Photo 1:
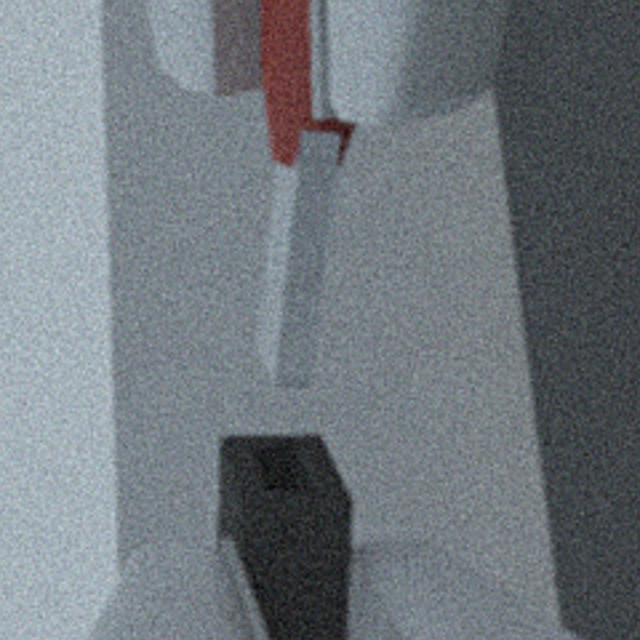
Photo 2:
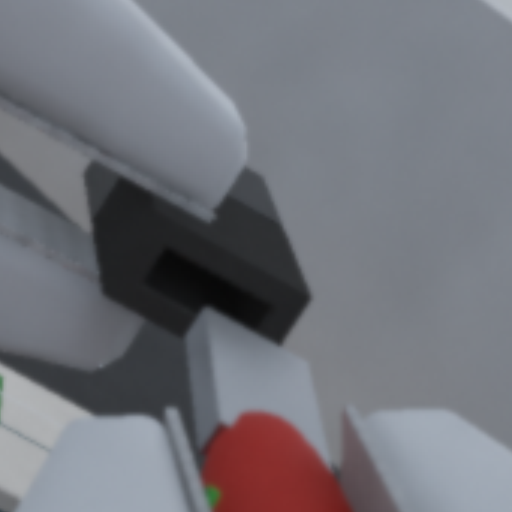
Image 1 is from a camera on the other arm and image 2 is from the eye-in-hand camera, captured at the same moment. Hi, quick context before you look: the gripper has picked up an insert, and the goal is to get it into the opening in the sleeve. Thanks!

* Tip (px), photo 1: (283, 368)
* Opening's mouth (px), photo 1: (283, 466)
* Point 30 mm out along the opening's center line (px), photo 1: (296, 61)
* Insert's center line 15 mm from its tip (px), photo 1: (305, 170)
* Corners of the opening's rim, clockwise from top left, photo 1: (252, 444), (296, 444), (316, 489), (270, 490)
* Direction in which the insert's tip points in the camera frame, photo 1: [-0.08, 0.95, 0.29]
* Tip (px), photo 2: (246, 347)
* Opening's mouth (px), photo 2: (207, 296)
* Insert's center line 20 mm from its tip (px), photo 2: (268, 477)
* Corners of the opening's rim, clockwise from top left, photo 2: (165, 248), (272, 308), (249, 343), (142, 284)
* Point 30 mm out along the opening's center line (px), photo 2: (253, 458)
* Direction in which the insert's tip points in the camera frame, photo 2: [0.00, -0.35, 0.94]
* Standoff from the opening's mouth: 7 mm
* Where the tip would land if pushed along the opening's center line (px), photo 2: (236, 314)
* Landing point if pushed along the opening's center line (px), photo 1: (280, 454)
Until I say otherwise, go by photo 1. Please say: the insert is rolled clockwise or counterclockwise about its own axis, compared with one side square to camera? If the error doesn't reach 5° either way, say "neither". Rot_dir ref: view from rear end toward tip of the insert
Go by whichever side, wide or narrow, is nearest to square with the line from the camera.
Counterclockwise
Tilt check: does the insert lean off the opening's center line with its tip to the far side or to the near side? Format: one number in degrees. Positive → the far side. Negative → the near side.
-1
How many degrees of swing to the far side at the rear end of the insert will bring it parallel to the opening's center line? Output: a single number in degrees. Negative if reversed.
-1
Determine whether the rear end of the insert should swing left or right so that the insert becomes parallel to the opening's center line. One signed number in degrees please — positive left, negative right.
4
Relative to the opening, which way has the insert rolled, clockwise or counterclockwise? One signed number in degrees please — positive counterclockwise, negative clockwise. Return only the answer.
0
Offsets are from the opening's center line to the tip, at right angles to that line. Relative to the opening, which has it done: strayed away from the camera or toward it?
away
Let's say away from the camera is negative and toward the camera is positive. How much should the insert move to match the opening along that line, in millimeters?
+3 mm
